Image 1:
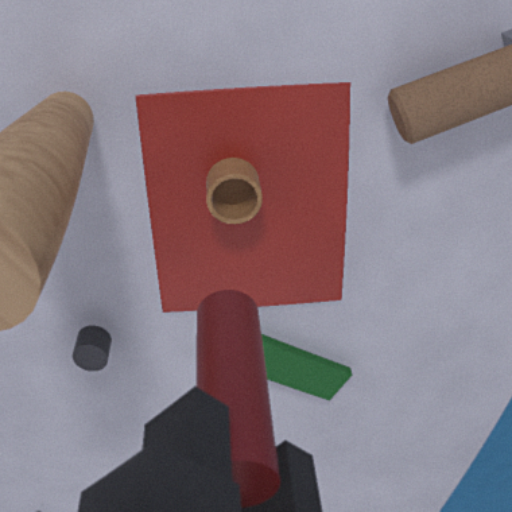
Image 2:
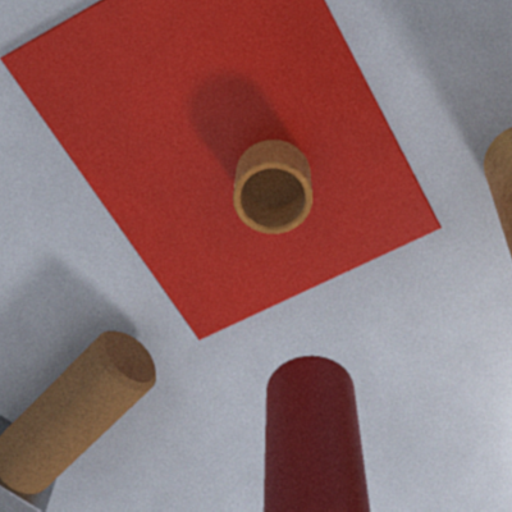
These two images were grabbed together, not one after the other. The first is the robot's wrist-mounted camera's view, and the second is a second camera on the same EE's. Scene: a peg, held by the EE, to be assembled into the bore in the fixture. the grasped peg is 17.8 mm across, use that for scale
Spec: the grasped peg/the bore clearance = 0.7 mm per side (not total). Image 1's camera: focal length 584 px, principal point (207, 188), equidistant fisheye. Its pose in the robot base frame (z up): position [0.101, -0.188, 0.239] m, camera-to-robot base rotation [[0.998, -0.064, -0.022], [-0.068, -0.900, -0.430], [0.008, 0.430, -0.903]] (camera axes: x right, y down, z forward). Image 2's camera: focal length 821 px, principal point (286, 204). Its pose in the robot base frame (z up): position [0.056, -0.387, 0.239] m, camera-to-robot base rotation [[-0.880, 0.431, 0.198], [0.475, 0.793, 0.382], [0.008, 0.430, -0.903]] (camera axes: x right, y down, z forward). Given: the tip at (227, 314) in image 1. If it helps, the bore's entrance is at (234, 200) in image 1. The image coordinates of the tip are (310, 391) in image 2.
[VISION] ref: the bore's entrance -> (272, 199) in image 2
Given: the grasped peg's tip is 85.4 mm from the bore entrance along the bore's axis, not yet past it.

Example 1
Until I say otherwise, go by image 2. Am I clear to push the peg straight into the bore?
Not yet. Move the peg 8.1 mm left and 3.0 mm toward the camera. Then slide it straight in.
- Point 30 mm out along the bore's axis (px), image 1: (238, 236)
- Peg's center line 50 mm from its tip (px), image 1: (235, 451)
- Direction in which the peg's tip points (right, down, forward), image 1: [-0.01, -0.43, 0.90]
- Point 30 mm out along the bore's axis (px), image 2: (271, 247)
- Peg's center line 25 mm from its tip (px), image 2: (315, 483)
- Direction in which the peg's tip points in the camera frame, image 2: [-0.01, -0.43, 0.90]
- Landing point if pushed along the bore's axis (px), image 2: (300, 207)
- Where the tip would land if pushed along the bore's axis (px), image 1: (219, 187)
